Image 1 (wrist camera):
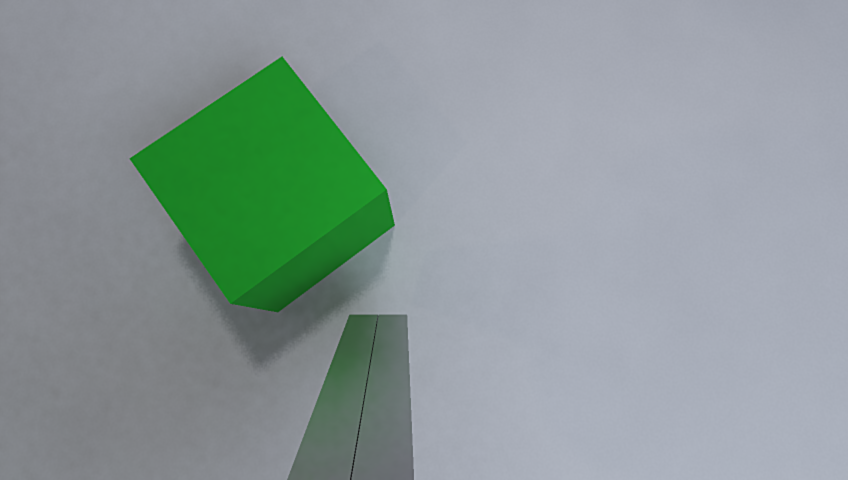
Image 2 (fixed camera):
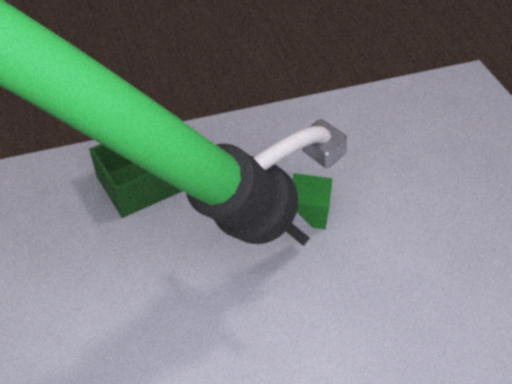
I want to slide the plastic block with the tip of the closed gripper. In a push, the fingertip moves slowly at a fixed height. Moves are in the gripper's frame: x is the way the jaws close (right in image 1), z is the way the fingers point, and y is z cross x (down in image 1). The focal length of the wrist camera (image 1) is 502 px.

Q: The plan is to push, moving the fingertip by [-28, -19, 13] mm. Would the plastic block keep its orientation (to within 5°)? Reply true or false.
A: false

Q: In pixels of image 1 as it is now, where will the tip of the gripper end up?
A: [269, 240]
